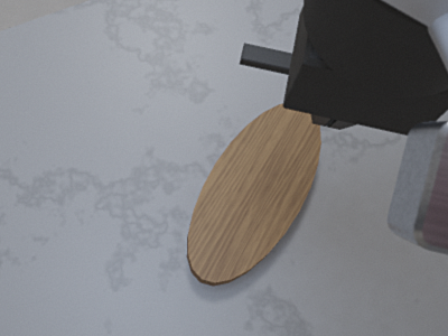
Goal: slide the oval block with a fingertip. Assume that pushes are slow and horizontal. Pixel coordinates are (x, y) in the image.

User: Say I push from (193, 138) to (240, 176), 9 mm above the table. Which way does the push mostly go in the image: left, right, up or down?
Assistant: right

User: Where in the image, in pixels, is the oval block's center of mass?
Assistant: (255, 189)

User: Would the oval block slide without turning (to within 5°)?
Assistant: Yes
